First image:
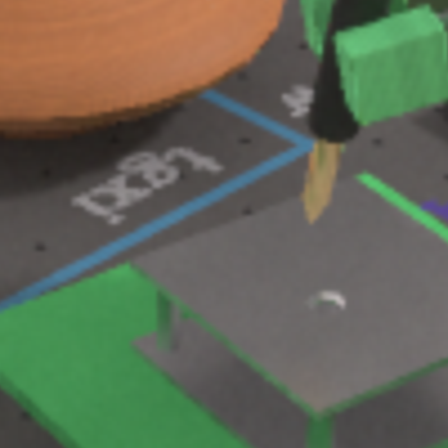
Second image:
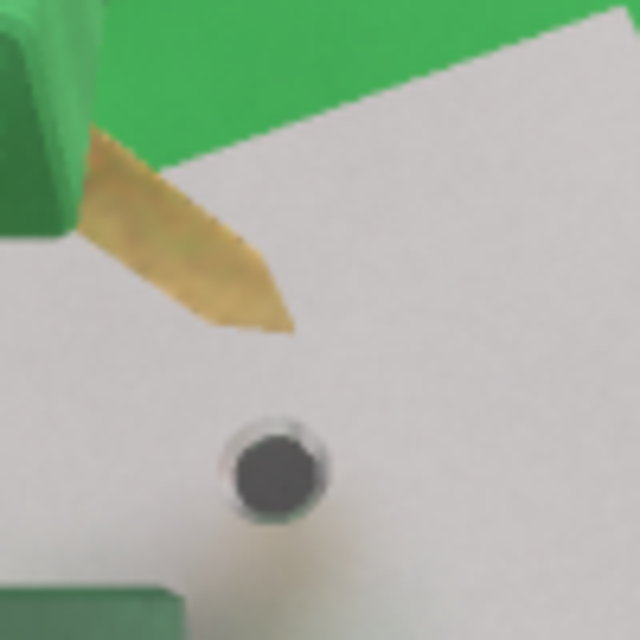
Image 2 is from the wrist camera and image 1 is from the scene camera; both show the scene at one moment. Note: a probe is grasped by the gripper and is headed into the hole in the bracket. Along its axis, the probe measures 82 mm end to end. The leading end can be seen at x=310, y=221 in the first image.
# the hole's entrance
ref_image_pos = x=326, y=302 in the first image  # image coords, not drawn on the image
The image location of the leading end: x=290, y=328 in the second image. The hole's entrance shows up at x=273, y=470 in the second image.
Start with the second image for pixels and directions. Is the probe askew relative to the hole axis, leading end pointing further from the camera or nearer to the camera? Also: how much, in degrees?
8° nearer
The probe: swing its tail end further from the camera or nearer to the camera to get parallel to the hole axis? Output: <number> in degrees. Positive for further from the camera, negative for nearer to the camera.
-8
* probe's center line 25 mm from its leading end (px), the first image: x=329, y=140
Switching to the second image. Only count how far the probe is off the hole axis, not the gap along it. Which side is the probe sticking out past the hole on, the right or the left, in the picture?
right
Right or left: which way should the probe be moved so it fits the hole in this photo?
left
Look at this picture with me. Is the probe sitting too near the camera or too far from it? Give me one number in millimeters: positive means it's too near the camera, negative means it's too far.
-2.0 mm
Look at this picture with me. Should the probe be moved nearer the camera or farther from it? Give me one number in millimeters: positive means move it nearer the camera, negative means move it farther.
+2.0 mm
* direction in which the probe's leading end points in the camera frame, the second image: [0.38, 0.40, 0.83]
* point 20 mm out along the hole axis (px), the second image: x=235, y=361
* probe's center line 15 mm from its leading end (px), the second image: x=161, y=234
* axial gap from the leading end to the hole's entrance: 17.3 mm
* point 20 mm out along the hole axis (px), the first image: x=331, y=215
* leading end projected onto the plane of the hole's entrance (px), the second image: x=318, y=424
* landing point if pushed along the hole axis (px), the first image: x=306, y=296
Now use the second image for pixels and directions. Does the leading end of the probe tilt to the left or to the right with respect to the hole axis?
right
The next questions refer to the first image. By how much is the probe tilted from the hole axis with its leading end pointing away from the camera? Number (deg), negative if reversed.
20
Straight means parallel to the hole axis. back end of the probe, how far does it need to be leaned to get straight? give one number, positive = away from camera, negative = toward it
+20°
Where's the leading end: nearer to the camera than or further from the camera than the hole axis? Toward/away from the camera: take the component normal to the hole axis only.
further
